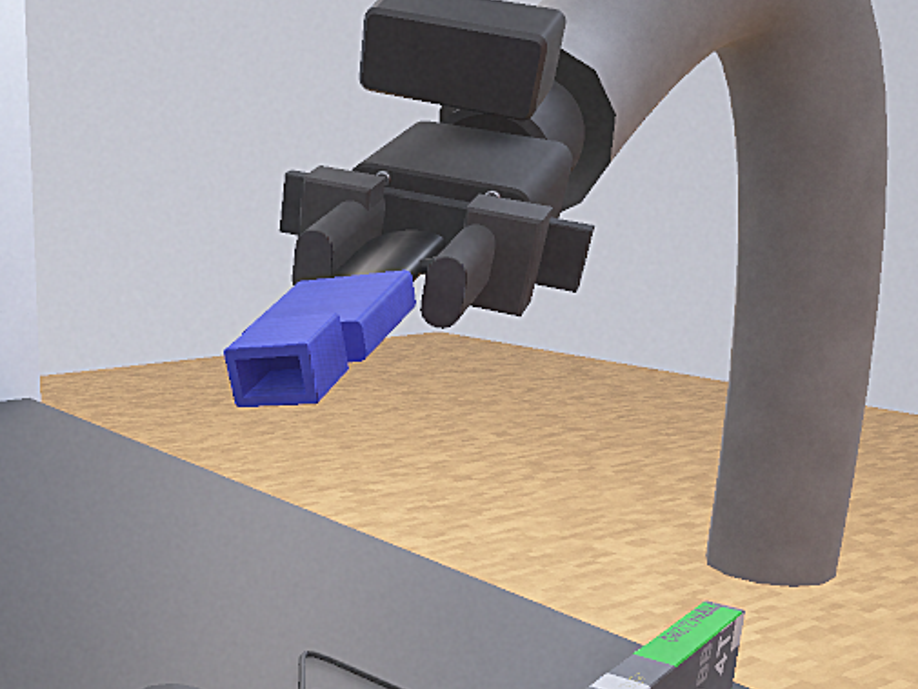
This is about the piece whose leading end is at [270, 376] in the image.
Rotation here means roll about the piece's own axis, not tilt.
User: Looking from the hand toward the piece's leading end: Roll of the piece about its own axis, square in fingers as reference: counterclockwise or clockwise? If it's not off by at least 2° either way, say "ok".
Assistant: Clockwise
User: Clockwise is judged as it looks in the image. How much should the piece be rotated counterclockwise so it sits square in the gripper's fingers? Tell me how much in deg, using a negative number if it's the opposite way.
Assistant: -17.9
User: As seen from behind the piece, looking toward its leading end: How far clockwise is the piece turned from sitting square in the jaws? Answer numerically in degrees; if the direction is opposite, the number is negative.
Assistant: 17.9
